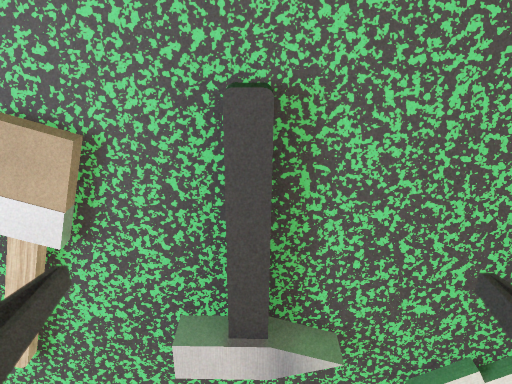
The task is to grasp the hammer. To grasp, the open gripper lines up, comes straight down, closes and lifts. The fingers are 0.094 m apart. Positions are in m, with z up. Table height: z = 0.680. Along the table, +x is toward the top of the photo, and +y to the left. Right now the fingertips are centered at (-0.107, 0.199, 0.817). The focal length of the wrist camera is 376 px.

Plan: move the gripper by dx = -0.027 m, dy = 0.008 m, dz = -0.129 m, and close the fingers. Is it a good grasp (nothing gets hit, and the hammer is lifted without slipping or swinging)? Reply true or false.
false

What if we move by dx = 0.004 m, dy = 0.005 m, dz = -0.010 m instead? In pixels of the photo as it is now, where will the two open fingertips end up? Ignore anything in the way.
(68, 239) and (440, 245)
